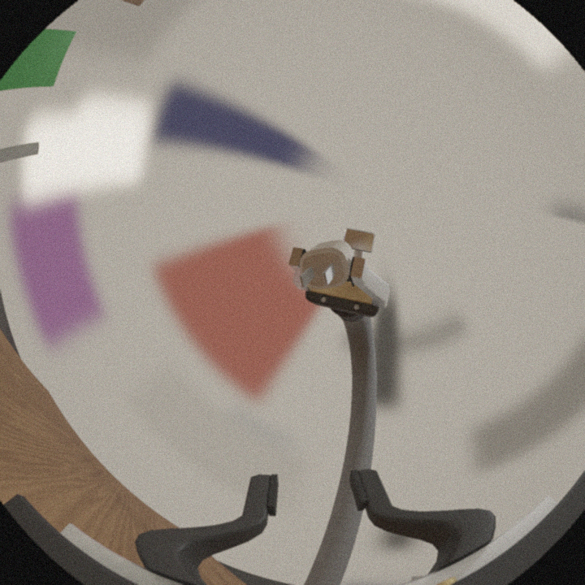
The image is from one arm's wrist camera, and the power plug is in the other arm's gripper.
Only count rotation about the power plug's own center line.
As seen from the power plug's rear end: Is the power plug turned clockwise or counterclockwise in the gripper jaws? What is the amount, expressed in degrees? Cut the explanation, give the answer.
18° clockwise
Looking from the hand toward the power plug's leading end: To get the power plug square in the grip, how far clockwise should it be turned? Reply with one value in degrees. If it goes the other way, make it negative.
-18
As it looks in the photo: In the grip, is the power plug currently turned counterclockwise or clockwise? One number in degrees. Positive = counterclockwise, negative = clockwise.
+18
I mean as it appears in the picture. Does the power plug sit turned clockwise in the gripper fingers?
No
